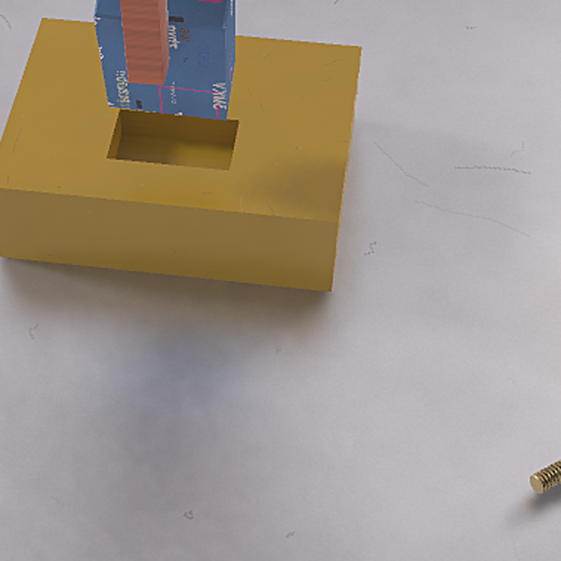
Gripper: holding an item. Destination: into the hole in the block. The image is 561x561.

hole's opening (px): [173, 139]
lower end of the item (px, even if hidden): [172, 85]
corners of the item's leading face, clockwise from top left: [121, 51], [232, 64], [224, 119], [111, 106]
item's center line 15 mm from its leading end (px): [169, 56]
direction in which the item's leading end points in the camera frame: [0.02, 0.24, 0.97]
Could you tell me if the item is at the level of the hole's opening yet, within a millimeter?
no
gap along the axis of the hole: 0.0238 m
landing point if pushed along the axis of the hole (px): [174, 146]
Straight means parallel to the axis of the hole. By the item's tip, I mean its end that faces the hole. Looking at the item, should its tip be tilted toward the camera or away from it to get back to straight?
toward
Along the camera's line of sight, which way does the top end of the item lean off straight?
Toward the camera
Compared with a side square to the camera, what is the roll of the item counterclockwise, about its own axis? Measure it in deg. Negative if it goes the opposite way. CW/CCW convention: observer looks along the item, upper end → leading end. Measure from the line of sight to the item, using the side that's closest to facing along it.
-12.5
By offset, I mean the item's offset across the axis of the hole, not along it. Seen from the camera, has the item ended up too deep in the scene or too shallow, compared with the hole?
Too shallow
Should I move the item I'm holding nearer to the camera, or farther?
I should move it farther.
